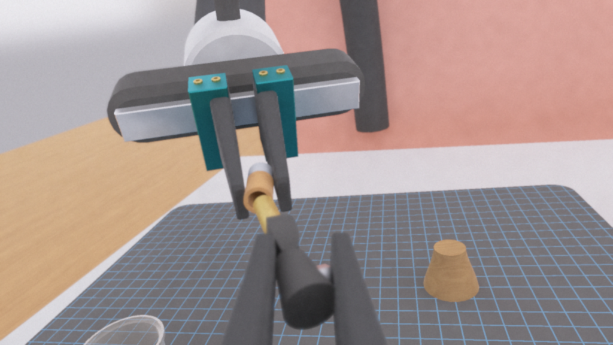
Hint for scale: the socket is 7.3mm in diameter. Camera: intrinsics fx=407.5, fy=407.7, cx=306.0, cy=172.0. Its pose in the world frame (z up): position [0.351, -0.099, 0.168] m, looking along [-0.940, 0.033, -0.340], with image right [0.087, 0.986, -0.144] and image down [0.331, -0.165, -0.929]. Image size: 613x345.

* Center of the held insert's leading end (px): (263, 203)
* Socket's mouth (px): (258, 200)
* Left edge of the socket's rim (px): (247, 199)
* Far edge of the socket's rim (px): (257, 209)
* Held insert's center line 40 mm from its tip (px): (302, 285)
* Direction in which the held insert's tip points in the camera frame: [-0.33, -0.44, 0.83]
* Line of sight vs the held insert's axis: 34 degrees
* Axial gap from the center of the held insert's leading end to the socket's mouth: 0.0088 m
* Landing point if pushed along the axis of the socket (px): (264, 192)
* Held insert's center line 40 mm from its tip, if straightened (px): (257, 279)
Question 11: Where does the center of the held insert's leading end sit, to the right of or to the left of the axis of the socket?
Right
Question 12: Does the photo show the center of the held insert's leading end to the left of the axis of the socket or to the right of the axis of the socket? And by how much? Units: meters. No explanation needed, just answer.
Right, 0.0017 m
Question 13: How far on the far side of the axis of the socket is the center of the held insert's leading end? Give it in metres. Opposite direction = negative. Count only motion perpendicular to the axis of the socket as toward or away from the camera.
-0.0033
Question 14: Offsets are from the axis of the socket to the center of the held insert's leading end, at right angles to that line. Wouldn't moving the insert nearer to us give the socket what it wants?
No
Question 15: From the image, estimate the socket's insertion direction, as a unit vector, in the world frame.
[-1.00, 0.03, 0.05]
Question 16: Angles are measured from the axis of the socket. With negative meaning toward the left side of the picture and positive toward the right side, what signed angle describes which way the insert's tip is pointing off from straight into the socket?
-16°
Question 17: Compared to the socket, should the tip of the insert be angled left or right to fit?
Right.
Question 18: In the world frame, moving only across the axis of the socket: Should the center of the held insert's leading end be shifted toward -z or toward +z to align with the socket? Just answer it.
-z
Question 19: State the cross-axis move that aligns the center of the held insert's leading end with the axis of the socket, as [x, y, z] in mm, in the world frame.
[-0.2, -2.5, -2.8]
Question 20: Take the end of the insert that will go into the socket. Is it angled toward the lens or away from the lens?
Toward the lens
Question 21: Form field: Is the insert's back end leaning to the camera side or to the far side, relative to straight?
The back end leans 3° to the far side.
